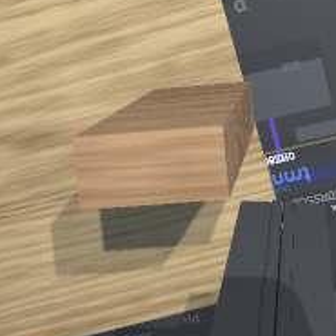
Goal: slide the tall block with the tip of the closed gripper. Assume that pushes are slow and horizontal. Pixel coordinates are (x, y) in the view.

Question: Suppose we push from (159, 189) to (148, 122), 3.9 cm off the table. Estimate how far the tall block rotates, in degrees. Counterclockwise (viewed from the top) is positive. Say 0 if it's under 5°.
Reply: -42

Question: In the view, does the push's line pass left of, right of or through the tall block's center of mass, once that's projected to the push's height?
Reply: Left of it

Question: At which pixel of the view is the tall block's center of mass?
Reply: (184, 131)

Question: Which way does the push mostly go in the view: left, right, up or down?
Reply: up
